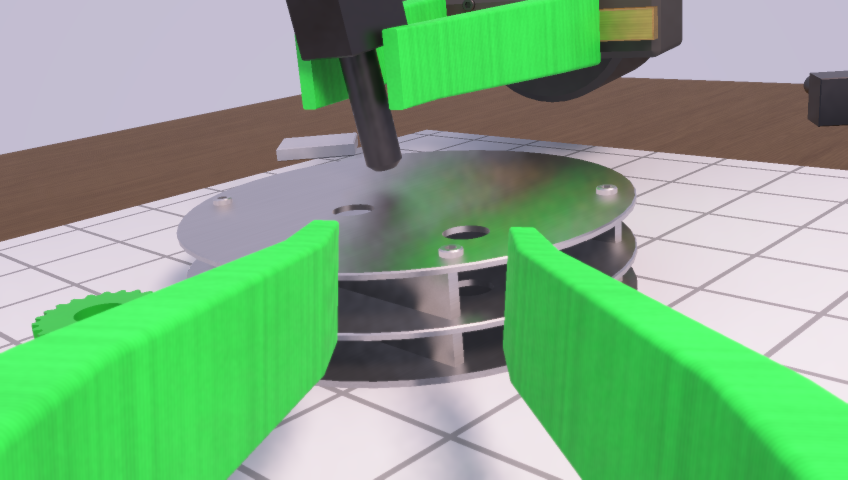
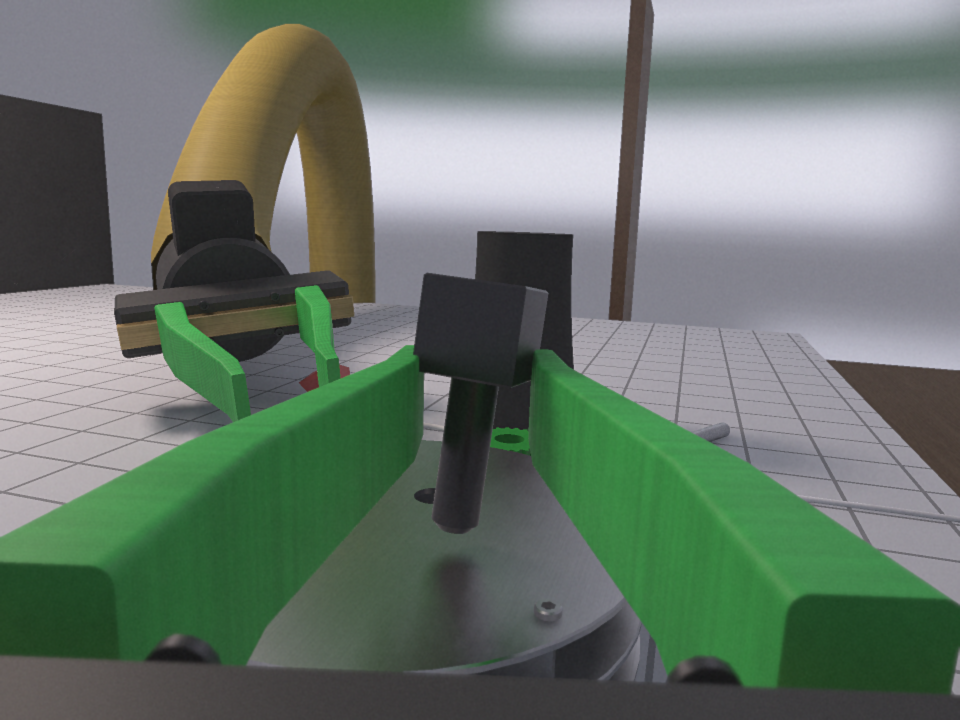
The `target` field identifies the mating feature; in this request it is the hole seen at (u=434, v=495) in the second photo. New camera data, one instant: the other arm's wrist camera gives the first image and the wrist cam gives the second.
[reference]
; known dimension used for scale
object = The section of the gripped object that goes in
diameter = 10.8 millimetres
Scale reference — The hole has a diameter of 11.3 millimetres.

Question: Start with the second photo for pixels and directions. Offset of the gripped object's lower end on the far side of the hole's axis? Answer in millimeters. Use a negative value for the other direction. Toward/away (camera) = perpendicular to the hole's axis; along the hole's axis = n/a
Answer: -29.3
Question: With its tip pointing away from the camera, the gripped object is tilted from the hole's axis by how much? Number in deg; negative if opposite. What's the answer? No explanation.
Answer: -6
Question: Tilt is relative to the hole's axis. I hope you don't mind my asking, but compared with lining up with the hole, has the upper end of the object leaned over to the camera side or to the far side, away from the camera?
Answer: Far side
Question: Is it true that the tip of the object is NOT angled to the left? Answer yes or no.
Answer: no
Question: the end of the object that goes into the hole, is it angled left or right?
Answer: left
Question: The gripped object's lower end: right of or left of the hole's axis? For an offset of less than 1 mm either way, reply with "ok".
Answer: Right
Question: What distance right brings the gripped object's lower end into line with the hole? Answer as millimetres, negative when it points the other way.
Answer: -4.9
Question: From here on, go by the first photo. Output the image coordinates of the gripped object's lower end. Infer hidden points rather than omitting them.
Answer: [385, 167]
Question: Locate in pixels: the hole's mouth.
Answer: [353, 209]
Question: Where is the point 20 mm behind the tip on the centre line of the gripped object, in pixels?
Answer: [369, 101]
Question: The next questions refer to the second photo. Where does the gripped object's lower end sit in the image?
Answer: [453, 528]
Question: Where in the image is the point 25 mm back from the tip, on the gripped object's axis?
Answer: [469, 420]
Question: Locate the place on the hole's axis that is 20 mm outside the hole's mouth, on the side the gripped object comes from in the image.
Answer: [436, 424]
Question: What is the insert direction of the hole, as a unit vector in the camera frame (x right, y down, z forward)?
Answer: [-0.03, 0.98, 0.20]
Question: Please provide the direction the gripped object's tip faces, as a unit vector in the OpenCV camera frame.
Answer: [-0.14, 0.99, 0.10]
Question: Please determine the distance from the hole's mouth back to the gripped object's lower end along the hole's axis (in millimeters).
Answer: 4.4
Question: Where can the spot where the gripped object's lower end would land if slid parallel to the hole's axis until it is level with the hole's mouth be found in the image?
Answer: [453, 546]
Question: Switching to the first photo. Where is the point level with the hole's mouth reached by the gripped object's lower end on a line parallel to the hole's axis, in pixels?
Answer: [387, 182]
